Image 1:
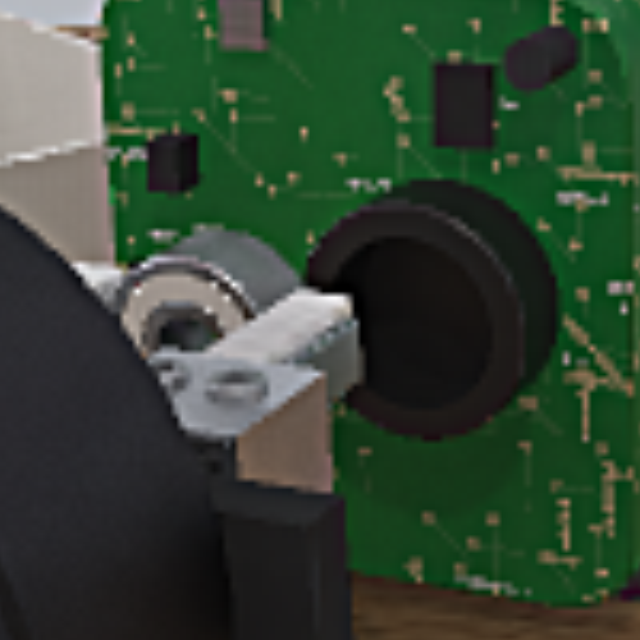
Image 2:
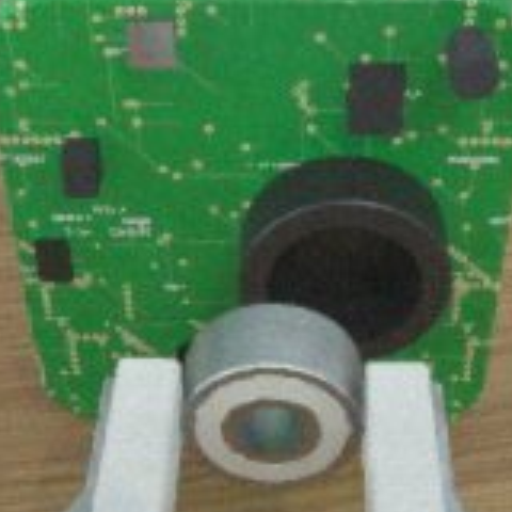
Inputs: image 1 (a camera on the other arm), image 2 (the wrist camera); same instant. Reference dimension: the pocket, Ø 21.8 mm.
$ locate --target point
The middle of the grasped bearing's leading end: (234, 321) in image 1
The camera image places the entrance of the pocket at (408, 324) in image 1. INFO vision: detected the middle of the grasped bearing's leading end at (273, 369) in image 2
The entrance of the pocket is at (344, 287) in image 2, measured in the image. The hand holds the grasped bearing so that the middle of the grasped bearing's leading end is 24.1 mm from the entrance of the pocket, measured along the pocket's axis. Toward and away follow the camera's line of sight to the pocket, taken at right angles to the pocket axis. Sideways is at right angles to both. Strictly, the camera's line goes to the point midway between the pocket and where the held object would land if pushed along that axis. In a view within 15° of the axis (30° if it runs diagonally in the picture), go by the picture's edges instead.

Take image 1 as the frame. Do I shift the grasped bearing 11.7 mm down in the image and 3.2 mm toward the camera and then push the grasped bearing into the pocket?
Yes. It's already straight, so go ahead.
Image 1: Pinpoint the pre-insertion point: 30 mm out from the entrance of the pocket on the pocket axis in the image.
(287, 414)
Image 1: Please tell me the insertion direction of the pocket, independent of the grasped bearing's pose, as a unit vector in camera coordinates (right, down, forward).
[0.34, -0.30, 0.89]
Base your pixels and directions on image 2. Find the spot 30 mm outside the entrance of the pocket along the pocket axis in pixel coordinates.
(351, 450)
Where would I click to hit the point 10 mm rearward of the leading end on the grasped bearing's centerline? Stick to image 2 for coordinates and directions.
(271, 431)
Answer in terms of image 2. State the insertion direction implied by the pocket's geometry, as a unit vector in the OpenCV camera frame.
[0.05, -0.63, 0.77]
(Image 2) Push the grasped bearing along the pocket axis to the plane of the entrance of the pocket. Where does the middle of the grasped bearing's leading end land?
(276, 245)
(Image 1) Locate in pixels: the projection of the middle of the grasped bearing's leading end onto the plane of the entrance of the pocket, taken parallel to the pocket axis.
(334, 256)
